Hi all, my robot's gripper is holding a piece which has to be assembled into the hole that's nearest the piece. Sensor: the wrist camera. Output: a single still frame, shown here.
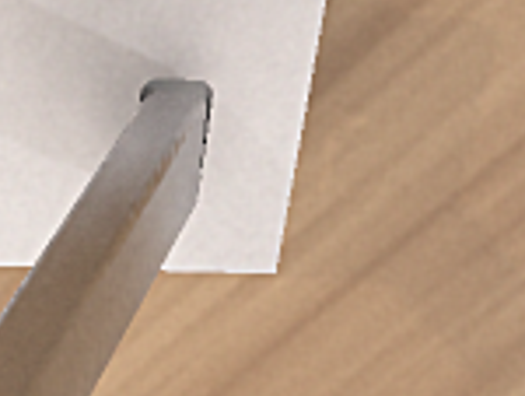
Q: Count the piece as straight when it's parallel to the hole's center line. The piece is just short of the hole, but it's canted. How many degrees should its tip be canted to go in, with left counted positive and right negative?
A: +21.3°
